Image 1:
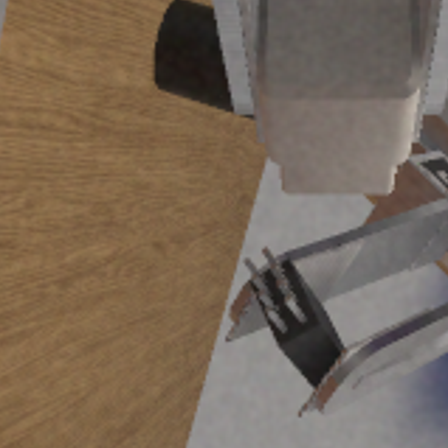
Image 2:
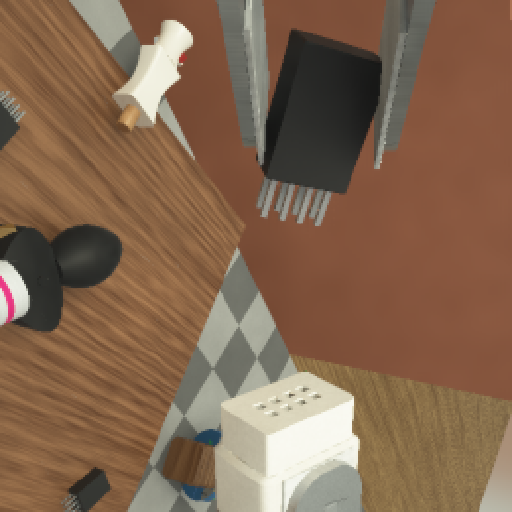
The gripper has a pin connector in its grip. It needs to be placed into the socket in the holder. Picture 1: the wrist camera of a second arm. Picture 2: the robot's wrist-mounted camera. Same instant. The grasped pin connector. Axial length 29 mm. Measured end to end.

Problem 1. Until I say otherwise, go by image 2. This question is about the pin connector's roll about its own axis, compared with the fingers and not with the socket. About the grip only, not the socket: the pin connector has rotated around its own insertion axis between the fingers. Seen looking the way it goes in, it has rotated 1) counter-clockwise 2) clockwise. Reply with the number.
1
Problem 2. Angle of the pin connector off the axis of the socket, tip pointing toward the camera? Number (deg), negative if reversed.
-10
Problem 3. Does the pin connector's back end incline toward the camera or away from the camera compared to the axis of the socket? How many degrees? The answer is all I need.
10° toward
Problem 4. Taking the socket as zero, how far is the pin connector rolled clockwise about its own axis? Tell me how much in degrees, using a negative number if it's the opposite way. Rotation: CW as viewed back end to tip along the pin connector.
24
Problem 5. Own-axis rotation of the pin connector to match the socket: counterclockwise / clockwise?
Counterclockwise
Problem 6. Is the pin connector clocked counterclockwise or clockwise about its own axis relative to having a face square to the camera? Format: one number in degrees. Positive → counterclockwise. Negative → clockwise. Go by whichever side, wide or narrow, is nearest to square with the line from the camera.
22
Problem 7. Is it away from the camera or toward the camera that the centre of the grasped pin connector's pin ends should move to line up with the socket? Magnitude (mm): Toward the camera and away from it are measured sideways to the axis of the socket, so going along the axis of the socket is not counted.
14.4 mm toward
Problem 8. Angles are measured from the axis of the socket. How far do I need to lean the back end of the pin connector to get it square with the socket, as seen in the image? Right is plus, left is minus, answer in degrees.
-16°
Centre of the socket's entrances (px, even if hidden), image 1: (337, 122)
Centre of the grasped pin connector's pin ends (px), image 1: (266, 279)
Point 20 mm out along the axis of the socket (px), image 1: (336, 196)
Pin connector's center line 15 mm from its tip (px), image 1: (298, 320)
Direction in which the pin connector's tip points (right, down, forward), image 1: [-0.31, -0.34, -0.89]
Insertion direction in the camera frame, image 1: [0.00, -0.26, -0.97]
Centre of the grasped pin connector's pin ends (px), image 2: (287, 215)
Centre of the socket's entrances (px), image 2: (288, 400)
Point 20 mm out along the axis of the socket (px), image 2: (289, 298)
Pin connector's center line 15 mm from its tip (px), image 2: (313, 136)
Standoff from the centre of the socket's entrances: 30.7 mm
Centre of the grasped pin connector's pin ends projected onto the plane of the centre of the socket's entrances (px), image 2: (286, 366)
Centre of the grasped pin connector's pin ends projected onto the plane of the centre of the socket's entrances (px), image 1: (251, 183)
